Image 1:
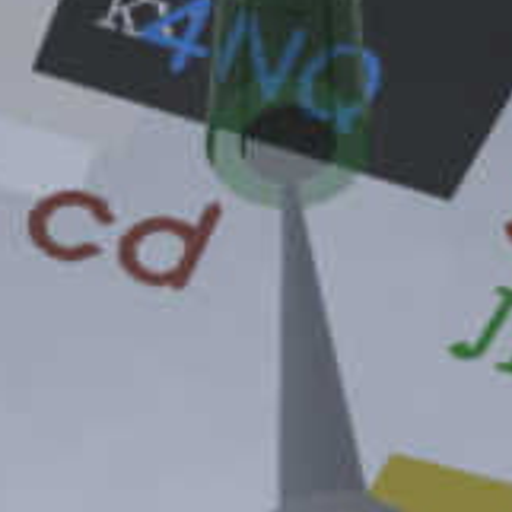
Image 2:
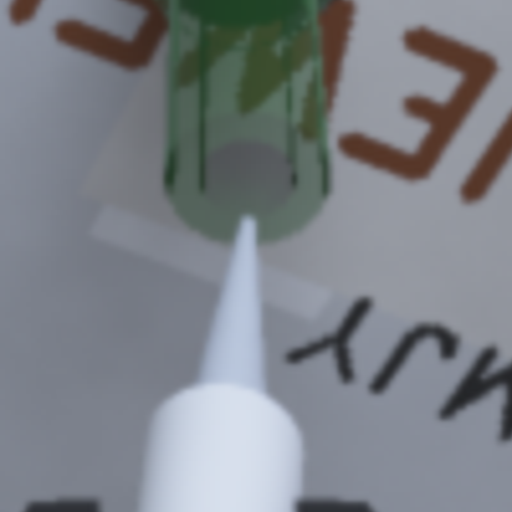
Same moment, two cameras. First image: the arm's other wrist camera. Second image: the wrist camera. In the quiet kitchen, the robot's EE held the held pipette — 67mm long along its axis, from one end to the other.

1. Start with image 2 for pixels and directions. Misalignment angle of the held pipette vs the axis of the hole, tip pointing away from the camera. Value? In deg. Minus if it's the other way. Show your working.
If it were straight, the held pipette would be seen about 37° from end-on
It's seen about 31° from end-on
Its tail end leans 37 - 31 = 6° closer to the camera, so its tip points farther from the camera
=> 6
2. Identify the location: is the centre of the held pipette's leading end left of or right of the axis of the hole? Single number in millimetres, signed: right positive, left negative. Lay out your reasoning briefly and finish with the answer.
Tip at (247, 223), hole at (247, 179)
Gap along the axis ≈ 5.8 mm
Pushed straight in, it lands at (246, 181)
Its miss has a component of 1.1 px left
Scale that way ≈ 11.89 px/mm
Offset = 1.1 / 11.89 = 0.1 mm
=> -0.1
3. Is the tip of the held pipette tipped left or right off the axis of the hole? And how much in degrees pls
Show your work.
Tip at (247, 223)
30 mm back along its center line: (224, 443)
If it were straight, that would be at (254, 480)
The difference has a component of 29.1 px left
At about 14.28 px/mm, that's 29.1 / 14.28 = 2.0 mm
Its tail end leans asin(2.0 / 30) = 4° that way, so its tip points right
=> 4° right
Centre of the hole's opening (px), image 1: (288, 144)
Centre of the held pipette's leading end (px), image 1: (289, 186)
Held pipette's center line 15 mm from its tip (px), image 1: (305, 339)
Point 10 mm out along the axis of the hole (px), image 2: (249, 252)
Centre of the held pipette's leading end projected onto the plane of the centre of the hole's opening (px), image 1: (289, 142)
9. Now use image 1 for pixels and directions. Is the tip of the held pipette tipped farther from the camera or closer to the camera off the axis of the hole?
Closer
